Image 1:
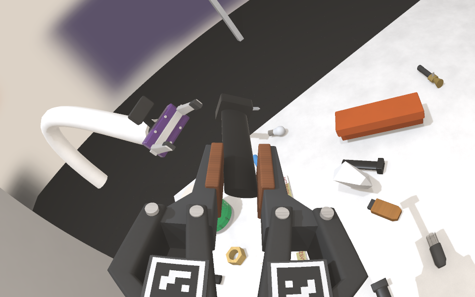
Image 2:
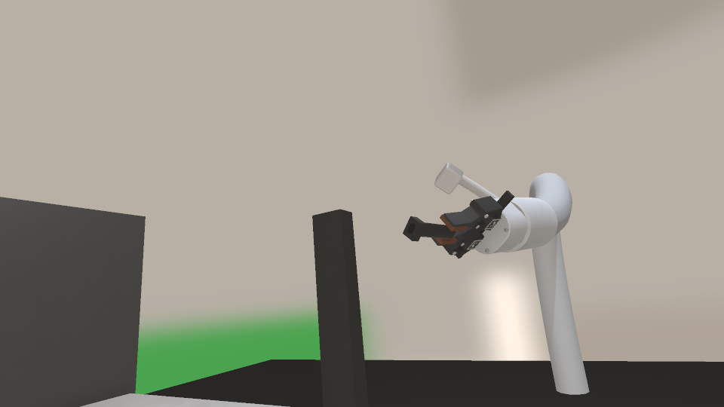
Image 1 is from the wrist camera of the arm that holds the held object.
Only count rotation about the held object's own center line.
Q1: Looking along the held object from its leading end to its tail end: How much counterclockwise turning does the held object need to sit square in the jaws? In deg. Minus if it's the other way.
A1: -16
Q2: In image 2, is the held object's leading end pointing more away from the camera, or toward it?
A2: toward
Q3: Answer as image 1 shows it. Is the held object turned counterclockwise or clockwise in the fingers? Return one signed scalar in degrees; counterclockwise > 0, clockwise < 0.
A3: -16
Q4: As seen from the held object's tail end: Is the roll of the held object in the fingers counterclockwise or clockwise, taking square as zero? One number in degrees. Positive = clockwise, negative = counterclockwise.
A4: 16
